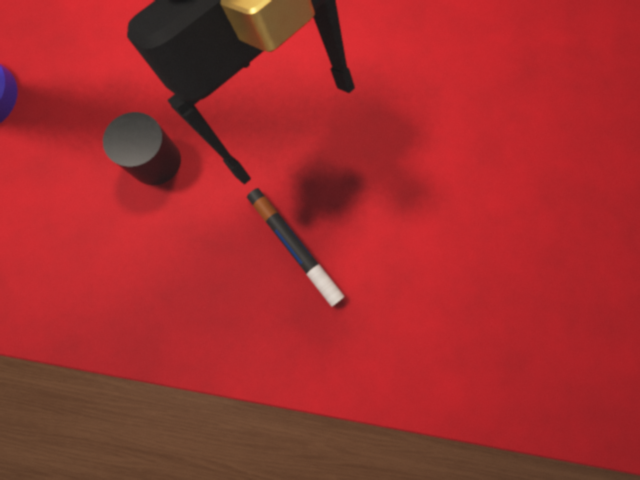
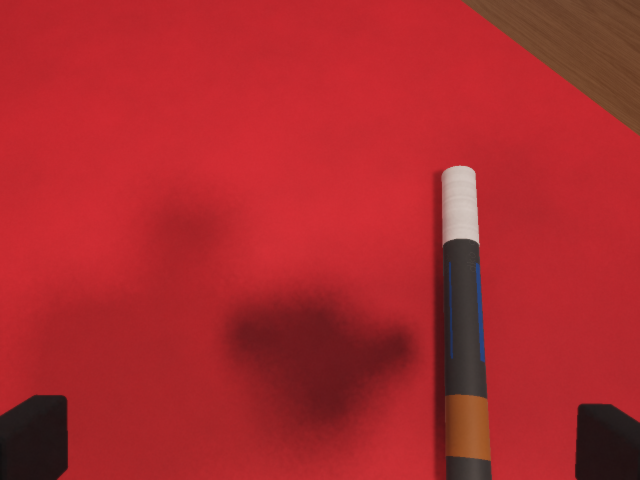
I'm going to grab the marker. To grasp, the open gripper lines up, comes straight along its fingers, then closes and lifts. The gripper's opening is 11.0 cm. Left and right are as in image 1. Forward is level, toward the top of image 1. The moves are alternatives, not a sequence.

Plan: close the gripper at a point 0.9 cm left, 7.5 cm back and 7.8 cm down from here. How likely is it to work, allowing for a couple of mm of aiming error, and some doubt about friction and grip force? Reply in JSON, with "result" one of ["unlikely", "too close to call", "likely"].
{"result": "likely"}

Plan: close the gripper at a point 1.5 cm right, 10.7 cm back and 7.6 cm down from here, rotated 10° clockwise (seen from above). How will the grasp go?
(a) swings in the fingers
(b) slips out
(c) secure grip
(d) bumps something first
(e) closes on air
c

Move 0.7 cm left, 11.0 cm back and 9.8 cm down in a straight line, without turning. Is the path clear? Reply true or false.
false

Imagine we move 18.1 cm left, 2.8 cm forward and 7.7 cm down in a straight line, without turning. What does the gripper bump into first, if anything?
The cylinder

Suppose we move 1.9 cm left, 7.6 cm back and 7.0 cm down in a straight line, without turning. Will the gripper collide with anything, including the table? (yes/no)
no

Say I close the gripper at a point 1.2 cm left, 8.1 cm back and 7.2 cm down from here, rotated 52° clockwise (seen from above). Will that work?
No.

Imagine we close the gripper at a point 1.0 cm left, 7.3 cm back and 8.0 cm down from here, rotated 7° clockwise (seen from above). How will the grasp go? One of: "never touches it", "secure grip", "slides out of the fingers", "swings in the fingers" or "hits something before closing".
secure grip

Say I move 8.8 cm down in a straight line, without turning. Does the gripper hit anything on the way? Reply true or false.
true

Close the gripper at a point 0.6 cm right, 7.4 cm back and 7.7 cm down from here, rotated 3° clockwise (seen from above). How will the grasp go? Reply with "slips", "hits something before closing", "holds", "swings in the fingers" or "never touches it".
holds

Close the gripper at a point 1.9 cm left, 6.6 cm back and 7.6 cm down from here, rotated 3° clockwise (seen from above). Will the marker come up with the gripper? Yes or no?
Yes
